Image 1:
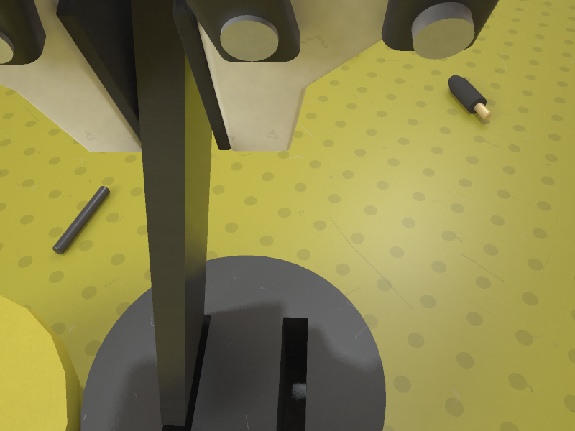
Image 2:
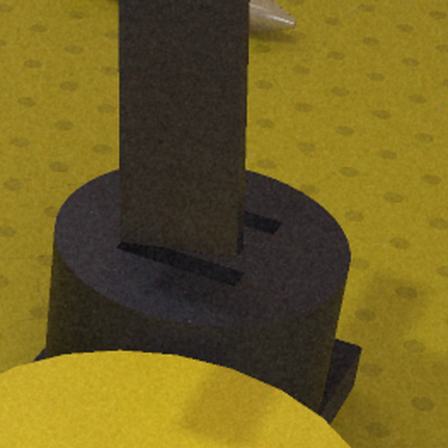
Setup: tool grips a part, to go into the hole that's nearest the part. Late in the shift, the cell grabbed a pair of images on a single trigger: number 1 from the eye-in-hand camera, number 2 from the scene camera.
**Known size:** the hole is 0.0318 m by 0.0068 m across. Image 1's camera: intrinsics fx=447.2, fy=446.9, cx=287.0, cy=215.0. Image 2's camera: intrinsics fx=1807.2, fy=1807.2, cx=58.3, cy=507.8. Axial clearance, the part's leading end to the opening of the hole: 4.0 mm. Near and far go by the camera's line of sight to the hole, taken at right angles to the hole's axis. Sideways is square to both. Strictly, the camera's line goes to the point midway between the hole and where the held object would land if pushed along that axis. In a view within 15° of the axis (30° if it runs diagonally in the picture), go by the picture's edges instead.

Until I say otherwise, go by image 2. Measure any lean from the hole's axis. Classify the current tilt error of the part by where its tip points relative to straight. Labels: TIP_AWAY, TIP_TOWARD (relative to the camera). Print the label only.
TIP_TOWARD

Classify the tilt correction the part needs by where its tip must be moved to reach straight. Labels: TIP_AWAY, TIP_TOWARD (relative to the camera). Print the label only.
TIP_AWAY

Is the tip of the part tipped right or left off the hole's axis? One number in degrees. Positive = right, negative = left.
+7

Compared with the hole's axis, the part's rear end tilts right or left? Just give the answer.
left

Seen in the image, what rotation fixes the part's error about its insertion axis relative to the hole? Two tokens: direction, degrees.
clockwise 2
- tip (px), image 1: [184, 364]
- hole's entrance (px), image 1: [188, 371]
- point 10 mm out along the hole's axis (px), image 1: [179, 355]
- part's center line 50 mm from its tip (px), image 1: [185, 208]
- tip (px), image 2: [181, 246]
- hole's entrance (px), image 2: [179, 260]
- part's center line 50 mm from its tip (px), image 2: [183, 42]
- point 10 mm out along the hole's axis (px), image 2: [184, 225]
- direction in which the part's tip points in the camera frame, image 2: [0.02, 0.88, 0.48]
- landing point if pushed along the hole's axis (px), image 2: [179, 260]
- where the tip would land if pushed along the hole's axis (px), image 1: [188, 370]
